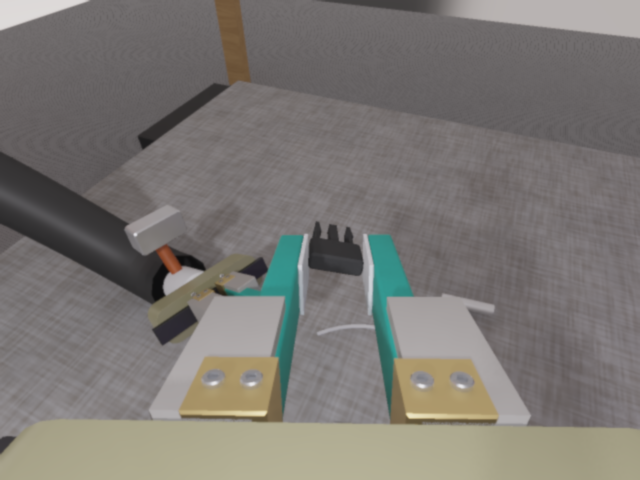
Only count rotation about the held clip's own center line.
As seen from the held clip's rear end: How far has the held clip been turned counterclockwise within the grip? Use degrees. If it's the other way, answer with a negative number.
-13
